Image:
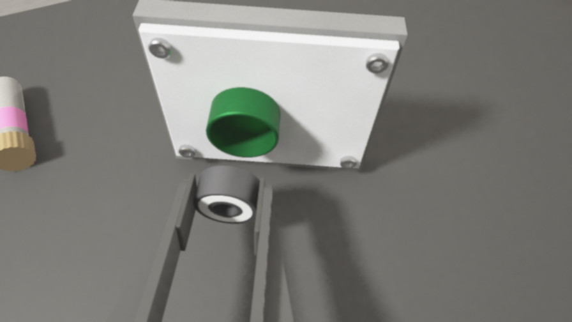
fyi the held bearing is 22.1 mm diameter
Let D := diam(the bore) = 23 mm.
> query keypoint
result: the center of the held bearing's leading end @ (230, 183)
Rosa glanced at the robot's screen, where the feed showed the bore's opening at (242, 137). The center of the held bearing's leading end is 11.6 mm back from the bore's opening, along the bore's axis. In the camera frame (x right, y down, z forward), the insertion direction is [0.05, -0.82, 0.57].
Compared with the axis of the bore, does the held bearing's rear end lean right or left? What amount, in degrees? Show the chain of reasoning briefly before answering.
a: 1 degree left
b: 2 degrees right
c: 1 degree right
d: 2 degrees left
Leading end at (230, 183)
10 mm back along its center line: (225, 208)
If it were straight, that would be at (226, 208)
The difference has a component of 1.1 px left
At about 2.96 px/mm, that's 1.1 / 2.96 = 0.4 mm
Its rear end leans asin(0.4 / 10) = 2° that way, so its leading end points right
Answer: d

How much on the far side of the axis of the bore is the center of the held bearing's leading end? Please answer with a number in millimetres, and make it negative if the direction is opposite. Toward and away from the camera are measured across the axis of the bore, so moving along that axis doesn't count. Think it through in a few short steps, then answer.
Leading end at (230, 183), bore at (242, 137)
Gap along the axis ≈ 11.6 mm
Pushed straight in, it lands at (234, 156)
Its miss has a component of 19.9 px to the far side
Scale that way ≈ 1.65 px/mm
Offset = 19.9 / 1.65 = 12.1 mm
Answer: 12.1

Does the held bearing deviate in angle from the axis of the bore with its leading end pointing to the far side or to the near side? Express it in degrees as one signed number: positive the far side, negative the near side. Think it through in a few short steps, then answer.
Leading end at (230, 183)
10 mm back along its center line: (225, 208)
If it were straight, that would be at (226, 208)
The difference has a component of 0.3 px to the far side
At about 1.38 px/mm, that's 0.3 / 1.38 = 0.2 mm
Its rear end leans asin(0.2 / 10) = 1° that way, so its leading end points to the near side
Answer: -1
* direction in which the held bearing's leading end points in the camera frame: [0.09, -0.82, 0.56]
